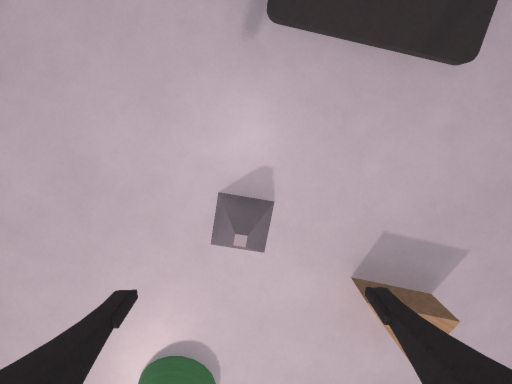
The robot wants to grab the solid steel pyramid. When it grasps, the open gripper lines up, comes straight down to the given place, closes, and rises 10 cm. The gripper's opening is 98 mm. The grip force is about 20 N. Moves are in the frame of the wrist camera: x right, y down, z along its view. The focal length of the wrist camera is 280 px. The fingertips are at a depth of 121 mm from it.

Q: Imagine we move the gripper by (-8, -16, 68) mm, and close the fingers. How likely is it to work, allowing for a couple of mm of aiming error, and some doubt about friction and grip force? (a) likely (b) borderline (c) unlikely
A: b

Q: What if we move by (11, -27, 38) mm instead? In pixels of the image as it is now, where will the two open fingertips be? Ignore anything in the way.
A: (186, 222) and (359, 220)

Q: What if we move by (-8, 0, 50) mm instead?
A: (159, 263) and (320, 262)

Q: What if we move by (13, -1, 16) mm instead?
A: (177, 279) and (378, 276)

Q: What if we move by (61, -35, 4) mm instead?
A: (278, 211) and (497, 210)

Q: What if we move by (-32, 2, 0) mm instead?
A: (63, 298) and (291, 296)

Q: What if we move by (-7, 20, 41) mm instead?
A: (155, 302) and (325, 300)

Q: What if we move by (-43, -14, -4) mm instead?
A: (30, 262) and (266, 260)

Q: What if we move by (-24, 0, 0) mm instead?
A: (81, 293) and (309, 290)
